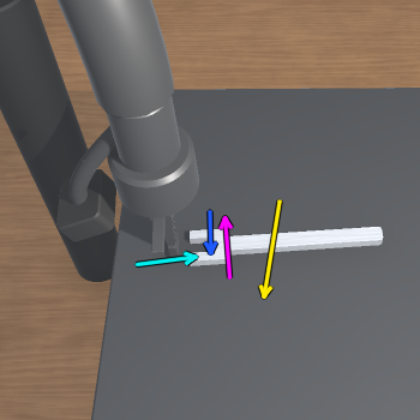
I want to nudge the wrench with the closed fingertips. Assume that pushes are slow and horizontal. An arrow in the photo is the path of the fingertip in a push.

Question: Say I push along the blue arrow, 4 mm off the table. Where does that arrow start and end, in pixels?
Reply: From (210, 211) to (210, 252)

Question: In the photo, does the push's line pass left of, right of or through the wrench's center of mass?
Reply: Left of it

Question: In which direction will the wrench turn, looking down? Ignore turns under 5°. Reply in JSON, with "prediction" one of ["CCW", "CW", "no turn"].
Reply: {"prediction": "CCW"}
